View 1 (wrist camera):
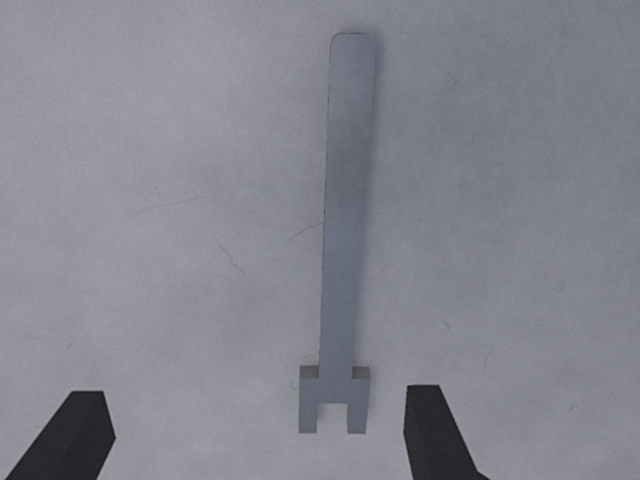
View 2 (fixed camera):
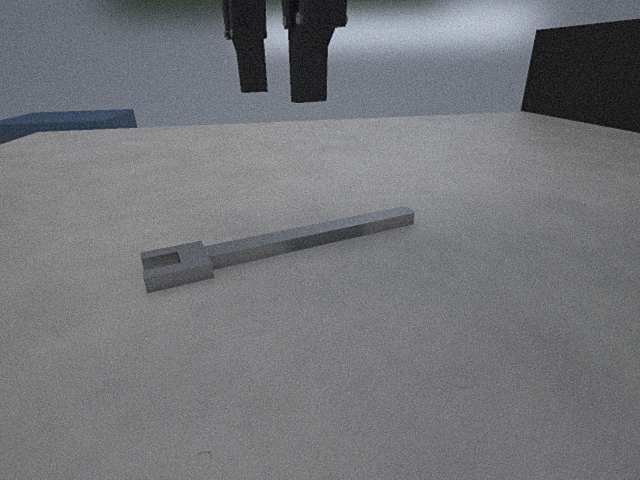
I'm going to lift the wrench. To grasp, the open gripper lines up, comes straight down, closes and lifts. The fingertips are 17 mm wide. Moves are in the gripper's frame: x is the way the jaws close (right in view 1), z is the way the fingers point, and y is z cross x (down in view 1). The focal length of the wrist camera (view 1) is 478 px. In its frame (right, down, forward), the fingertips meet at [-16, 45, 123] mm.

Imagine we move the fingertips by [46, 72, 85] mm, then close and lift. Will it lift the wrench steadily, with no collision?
No.

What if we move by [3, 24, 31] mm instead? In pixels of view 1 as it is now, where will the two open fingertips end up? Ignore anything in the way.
[168, 398] and [393, 394]

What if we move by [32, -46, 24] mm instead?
[232, 212] and [522, 207]

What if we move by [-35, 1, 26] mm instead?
[29, 357] and [276, 353]
